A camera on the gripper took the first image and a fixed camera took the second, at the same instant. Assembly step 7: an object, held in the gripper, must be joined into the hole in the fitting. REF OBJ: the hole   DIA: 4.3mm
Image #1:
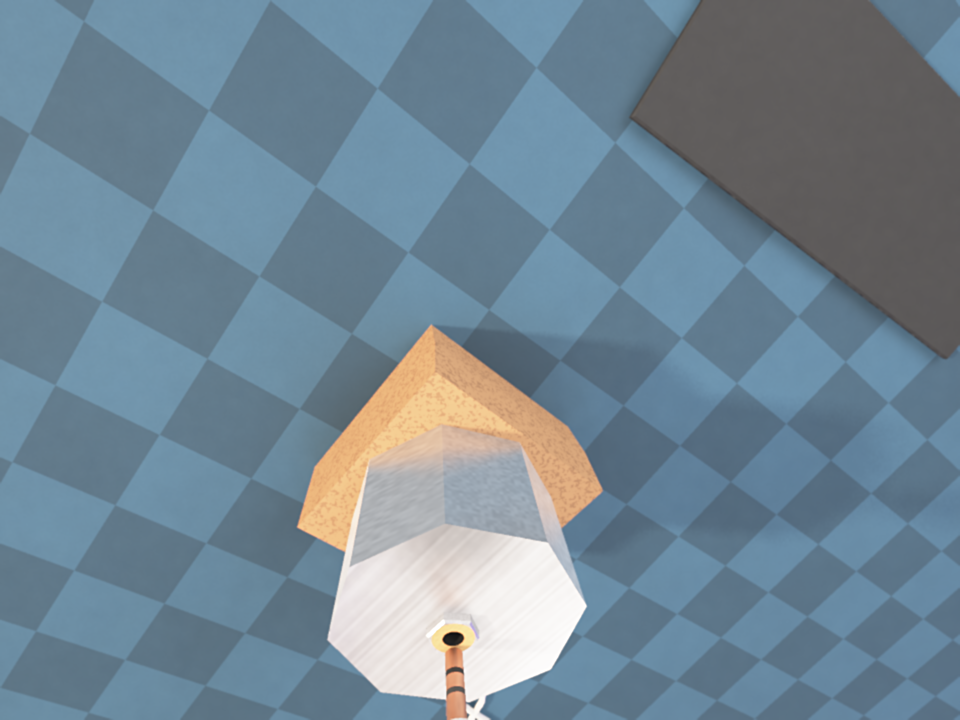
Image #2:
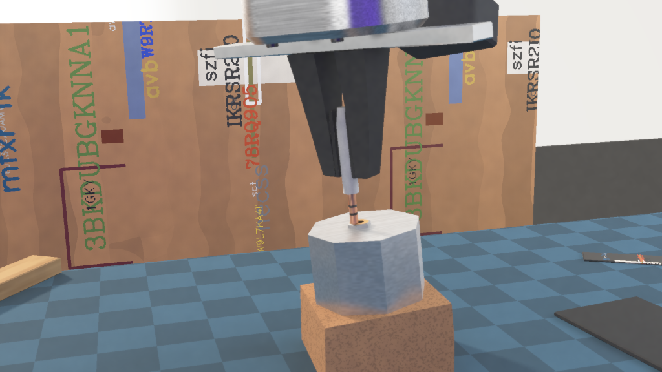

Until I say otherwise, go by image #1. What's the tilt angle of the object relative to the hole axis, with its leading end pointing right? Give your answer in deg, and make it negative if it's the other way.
-1

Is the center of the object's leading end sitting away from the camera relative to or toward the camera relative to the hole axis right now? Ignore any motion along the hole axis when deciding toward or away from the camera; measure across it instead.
Away

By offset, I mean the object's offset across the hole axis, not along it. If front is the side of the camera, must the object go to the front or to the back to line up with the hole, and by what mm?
To the front, 3.4 mm.

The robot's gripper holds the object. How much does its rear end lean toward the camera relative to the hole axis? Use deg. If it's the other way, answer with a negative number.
0
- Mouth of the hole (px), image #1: [453, 638]
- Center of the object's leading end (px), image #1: [453, 651]
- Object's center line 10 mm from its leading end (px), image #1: [456, 705]
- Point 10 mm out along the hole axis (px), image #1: [455, 692]
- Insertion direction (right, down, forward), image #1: [-0.09, -0.42, 0.90]
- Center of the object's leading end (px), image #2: [354, 223]
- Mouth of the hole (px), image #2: [359, 221]
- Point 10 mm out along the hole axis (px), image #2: [356, 199]
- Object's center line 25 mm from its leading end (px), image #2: [348, 167]
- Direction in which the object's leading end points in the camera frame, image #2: [0.11, 0.97, 0.23]
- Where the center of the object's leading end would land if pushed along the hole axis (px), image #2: [354, 224]
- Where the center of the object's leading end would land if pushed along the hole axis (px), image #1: [453, 650]

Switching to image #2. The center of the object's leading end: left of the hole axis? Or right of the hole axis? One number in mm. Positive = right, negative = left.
-2.1

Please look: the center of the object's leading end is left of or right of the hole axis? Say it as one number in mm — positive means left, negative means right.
+2.1
